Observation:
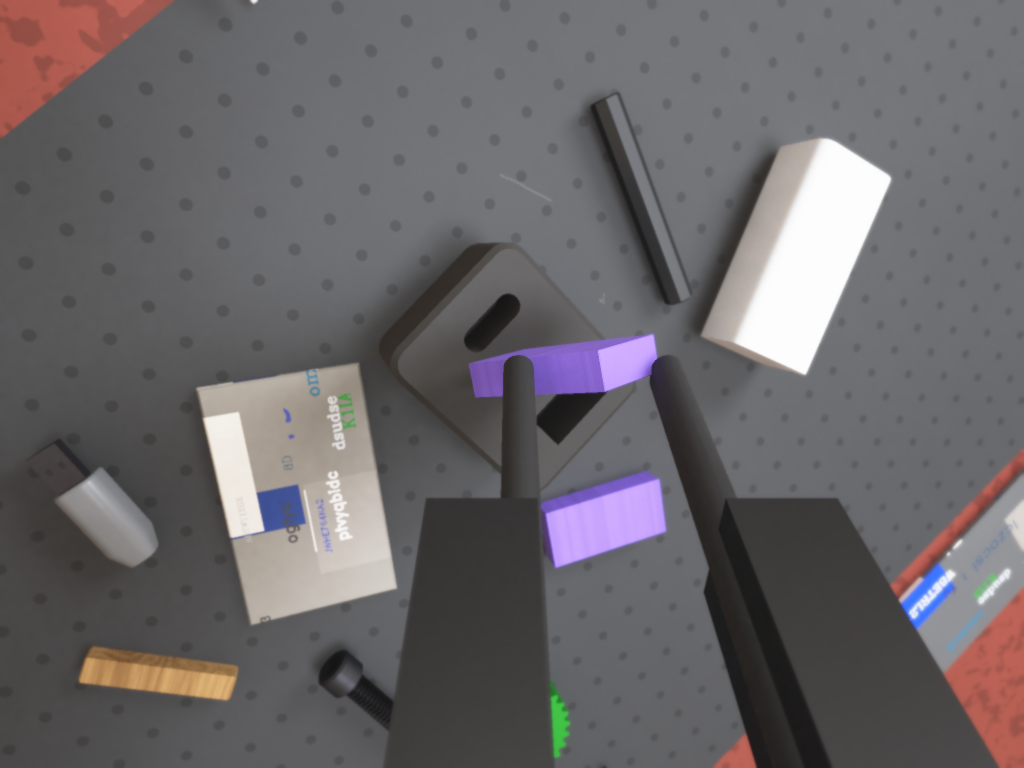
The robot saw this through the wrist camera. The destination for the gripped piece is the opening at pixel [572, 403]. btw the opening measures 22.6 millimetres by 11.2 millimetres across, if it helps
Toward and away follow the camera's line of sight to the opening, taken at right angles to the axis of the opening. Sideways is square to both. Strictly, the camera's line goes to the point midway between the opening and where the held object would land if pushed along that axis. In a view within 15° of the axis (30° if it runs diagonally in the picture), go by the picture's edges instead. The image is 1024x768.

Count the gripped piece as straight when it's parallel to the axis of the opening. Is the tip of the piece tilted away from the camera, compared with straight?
No
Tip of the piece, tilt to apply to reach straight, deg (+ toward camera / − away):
-17°
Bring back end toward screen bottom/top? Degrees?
Toward screen bottom, 24°
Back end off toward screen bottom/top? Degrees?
Toward screen top, 24°
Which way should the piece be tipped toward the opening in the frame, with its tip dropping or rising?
rising
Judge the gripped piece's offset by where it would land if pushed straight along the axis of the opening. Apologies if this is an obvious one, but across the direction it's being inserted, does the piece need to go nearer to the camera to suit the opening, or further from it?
further
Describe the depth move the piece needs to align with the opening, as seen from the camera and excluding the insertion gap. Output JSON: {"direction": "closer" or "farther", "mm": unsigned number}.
{"direction": "farther", "mm": 25}
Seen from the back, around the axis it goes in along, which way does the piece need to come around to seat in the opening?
Counterclockwise
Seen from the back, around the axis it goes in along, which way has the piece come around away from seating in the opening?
Clockwise
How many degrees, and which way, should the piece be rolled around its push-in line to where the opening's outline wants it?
37° counterclockwise.
